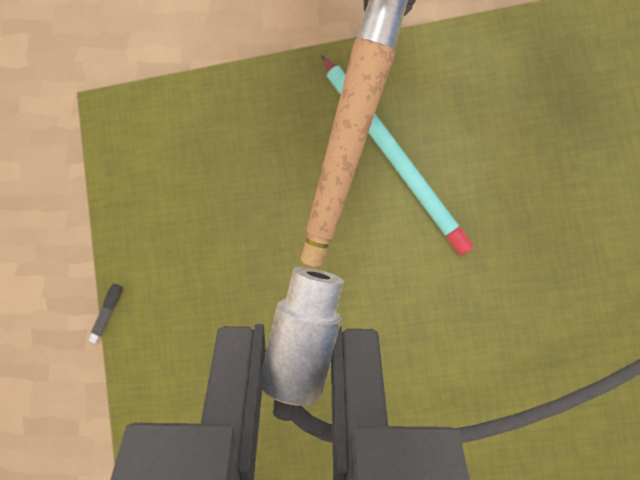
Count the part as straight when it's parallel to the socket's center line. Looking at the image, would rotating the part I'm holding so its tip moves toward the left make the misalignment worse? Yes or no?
Yes
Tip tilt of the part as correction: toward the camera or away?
As correction, the tip should be tilted 4° toward the camera.
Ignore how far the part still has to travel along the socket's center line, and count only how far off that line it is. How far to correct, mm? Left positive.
-2.2 mm
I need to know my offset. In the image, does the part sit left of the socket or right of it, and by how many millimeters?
Left of it, 2.2 mm
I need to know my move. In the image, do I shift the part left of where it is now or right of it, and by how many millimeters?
Right of it, 2.2 mm
